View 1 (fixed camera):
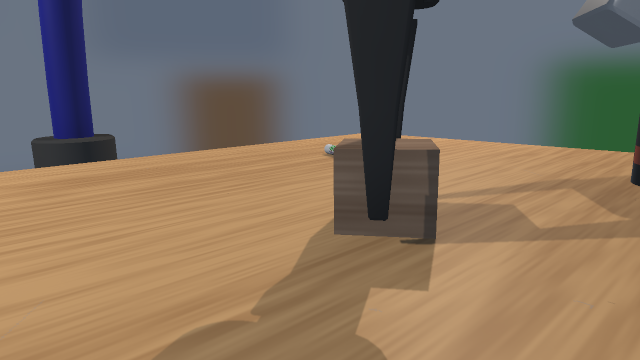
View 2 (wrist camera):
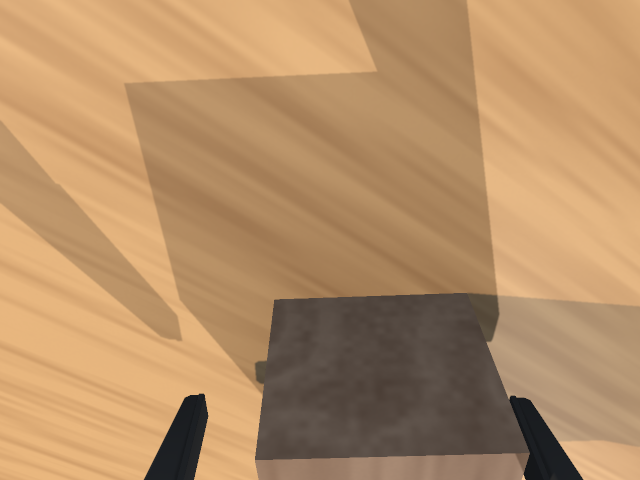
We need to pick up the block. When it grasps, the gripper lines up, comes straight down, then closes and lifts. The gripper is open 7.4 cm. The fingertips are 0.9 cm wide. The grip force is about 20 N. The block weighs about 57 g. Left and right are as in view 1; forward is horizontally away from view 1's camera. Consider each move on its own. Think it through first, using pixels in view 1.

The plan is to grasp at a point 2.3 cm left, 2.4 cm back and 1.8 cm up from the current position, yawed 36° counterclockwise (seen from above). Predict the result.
Open fingertips: (314, 163) and (387, 189)
Their height above the table: 3.0 cm
Way in: clear.
The fingers overlap it by 1.2 cm from their tips.
They only catch its edge, so the first finger pushes it aside.
Answer: A finger catches its edge, and pushes it aside.

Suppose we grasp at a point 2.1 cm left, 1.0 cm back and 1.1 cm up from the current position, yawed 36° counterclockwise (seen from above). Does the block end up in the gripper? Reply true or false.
Open fingertips: (318, 171) and (386, 198)
Their height above the table: 2.3 cm
Way in: clear.
The fingers overlap it by 1.9 cm from their tips.
They meet a corner or a slope.
That's too steep for friction to hold.
Answer: false

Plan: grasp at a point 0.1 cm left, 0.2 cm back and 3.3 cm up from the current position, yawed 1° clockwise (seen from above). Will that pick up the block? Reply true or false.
Open fingertips: (376, 145) and (390, 130)
Their height above the table: 4.6 cm
Way in: clear.
Between the pads: nothing. They close 0.3 cm short of it.
Answer: false

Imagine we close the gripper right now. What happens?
Open fingertips: (378, 218) and (388, 184)
Their height above the table: 1.2 cm
Way in: clear.
The fingers overlap it by 3.0 cm from their tips.
Width at the pads: 4.6 cm
Once gripped, the pads press on it head-on.
Weight: about 57 g
Center of mass: (385, 183), 0.1 cm horizontally from the middle of where it's gripped
The pads can hold that.
Answer: It's held firmly, and lifts cleanly.

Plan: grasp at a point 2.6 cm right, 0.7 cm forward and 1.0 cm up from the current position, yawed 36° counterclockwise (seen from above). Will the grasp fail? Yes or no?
Open fingertips: (393, 166) and (479, 190)
Their height above the table: 2.2 cm
Way in: clear.
The fingers overlap it by 2.0 cm from their tips.
They meet a corner or a slope.
That's too steep for friction to hold.
Answer: Yes
